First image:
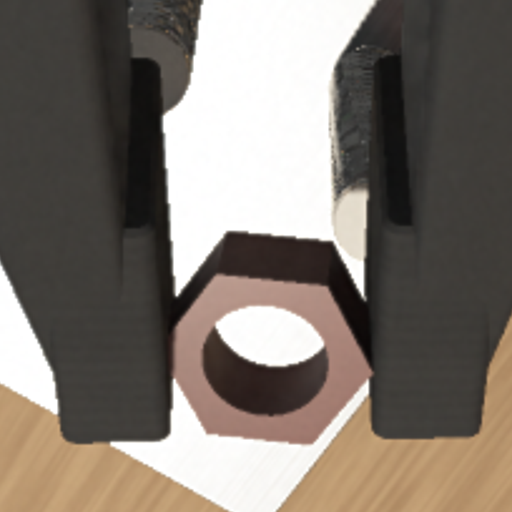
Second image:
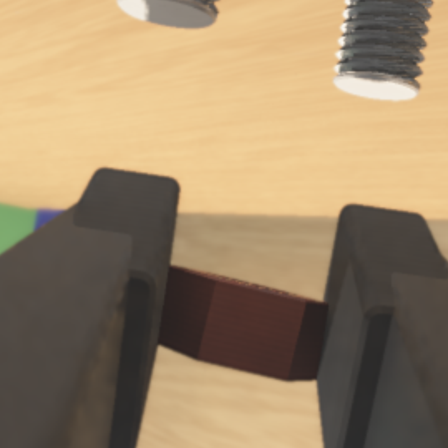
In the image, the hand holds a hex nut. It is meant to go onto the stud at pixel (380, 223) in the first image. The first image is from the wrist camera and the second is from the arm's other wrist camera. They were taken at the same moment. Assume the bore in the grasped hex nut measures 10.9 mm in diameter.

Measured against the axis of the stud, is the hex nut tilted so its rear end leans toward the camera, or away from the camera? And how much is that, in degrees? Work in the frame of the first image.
away, 3°

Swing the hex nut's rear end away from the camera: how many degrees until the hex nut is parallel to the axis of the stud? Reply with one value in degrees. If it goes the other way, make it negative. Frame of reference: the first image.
-3

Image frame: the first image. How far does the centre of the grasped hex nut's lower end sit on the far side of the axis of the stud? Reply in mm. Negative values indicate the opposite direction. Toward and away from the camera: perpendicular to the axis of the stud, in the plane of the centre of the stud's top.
-2

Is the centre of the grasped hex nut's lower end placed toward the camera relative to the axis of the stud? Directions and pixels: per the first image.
yes

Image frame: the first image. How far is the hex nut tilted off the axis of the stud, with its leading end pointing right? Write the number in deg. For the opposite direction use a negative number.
4

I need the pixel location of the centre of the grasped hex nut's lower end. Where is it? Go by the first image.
(274, 312)

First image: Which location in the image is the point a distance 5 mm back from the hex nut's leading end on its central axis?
(268, 341)

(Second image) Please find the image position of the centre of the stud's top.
(375, 89)

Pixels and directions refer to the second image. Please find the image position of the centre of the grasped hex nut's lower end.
(252, 284)

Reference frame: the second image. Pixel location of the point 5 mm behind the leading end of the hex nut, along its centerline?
(241, 329)

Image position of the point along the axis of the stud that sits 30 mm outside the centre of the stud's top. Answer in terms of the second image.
(333, 356)

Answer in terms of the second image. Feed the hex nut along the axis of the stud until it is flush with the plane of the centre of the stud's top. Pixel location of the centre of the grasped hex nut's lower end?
(287, 69)

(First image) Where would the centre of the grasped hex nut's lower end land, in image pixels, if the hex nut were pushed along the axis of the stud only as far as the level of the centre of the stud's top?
(278, 204)

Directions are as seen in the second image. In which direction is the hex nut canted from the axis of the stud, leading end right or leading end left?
right
